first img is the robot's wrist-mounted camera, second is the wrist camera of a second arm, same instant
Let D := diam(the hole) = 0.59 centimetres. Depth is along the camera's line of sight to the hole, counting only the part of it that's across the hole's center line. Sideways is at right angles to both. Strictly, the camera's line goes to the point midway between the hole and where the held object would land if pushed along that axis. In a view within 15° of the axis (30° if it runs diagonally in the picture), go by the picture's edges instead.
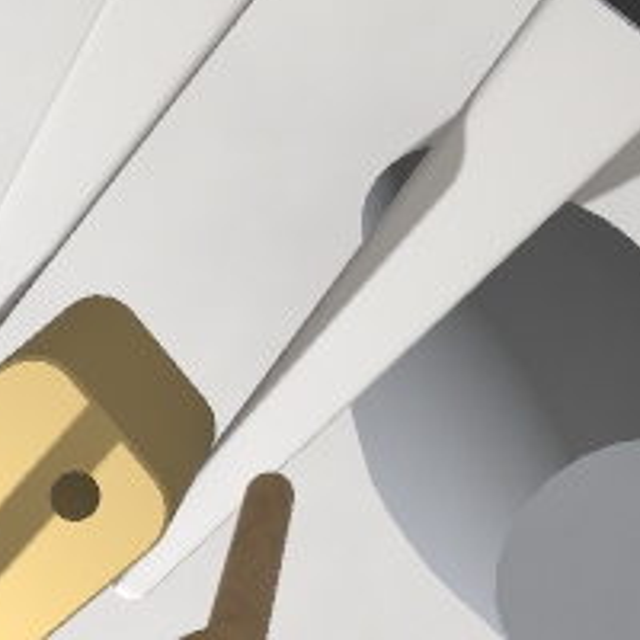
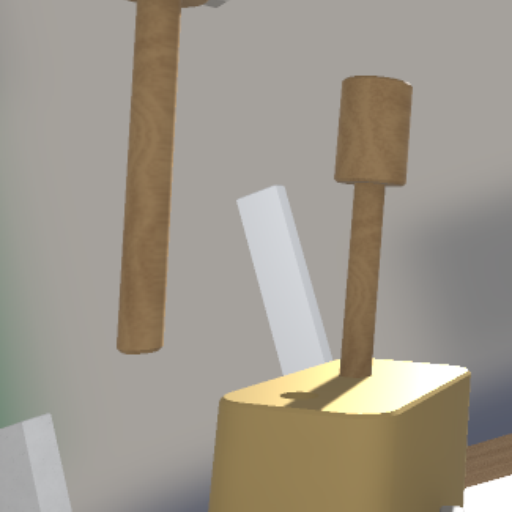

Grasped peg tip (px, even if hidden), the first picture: [270, 495]
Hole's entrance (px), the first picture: [75, 496]
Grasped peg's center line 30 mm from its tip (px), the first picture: [242, 608]
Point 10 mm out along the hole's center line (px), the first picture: [51, 528]
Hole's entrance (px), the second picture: [299, 395]
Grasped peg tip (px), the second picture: [139, 351]
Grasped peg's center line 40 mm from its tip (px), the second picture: [156, 56]
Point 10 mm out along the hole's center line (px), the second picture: [305, 328]
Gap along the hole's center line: 8 mm
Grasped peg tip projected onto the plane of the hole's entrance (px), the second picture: [132, 413]
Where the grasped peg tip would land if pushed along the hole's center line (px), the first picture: [279, 470]

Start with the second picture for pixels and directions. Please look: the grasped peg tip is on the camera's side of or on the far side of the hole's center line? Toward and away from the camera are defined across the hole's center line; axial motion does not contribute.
Camera's side

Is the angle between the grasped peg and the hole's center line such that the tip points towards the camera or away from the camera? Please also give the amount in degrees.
Away, 1.0 degrees

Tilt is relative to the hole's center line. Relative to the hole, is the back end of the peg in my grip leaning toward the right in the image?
No

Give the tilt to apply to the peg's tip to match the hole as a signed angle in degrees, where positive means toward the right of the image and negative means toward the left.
-3.0°
